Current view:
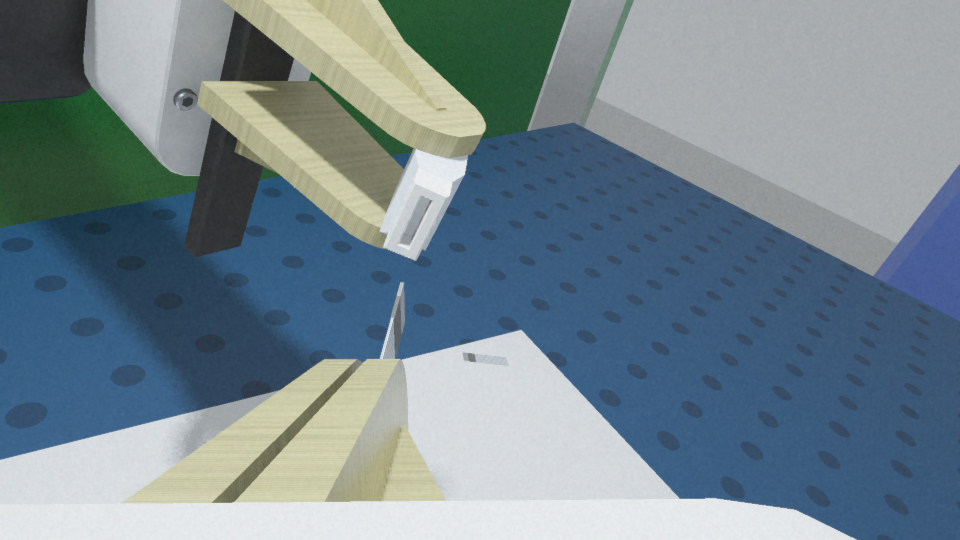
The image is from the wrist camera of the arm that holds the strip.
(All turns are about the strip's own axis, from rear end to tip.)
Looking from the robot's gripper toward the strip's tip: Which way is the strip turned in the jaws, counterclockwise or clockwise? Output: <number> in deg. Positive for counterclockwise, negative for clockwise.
-3.2

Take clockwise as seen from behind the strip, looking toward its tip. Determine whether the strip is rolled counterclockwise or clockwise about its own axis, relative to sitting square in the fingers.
clockwise

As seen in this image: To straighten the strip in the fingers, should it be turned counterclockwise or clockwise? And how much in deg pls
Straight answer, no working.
3.2° counterclockwise
